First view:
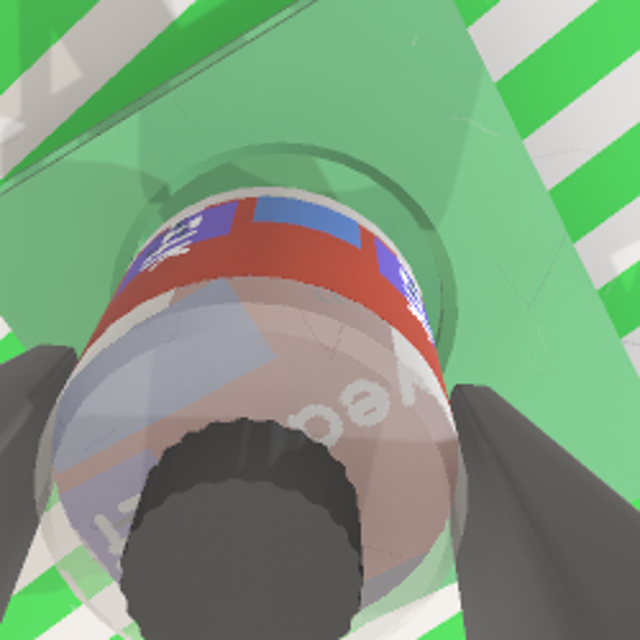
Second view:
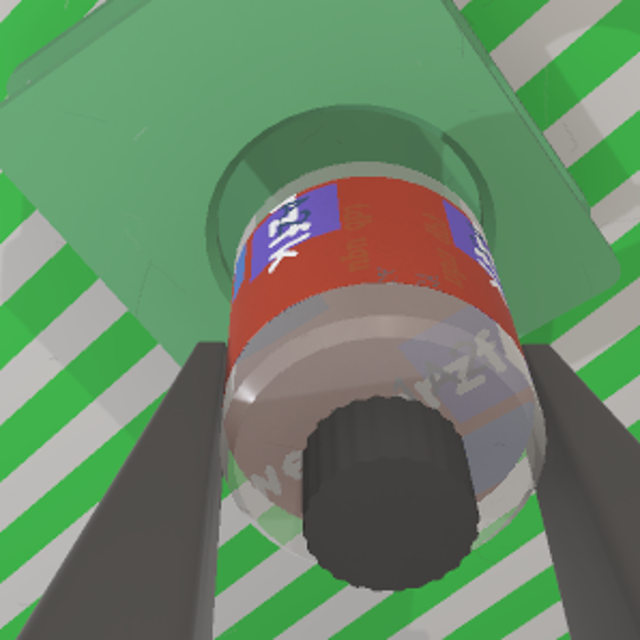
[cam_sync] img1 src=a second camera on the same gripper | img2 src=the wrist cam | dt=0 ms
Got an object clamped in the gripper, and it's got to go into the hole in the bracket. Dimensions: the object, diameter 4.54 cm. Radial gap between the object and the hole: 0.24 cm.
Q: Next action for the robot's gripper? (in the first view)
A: It's lined up and straight, so slide it straight in.
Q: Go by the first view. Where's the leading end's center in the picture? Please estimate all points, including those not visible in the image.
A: [271, 335]
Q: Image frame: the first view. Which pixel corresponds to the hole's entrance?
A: [283, 317]
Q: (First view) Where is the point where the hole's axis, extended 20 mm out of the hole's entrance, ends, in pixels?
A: [278, 368]
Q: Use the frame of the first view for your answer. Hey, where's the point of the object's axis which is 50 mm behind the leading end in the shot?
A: [249, 517]
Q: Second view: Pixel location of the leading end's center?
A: [361, 271]
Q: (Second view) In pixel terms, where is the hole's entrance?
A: [350, 237]
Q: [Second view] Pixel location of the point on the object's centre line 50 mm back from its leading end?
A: [383, 463]
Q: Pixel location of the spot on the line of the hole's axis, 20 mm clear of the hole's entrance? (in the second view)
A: [356, 296]
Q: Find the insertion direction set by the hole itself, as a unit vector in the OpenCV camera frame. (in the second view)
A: [0.01, -0.42, 0.91]
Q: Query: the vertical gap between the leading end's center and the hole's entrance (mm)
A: 10.3 mm
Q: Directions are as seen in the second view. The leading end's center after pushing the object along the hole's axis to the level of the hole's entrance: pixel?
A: [358, 242]
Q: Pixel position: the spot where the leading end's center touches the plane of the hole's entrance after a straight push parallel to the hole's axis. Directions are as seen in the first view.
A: [274, 311]
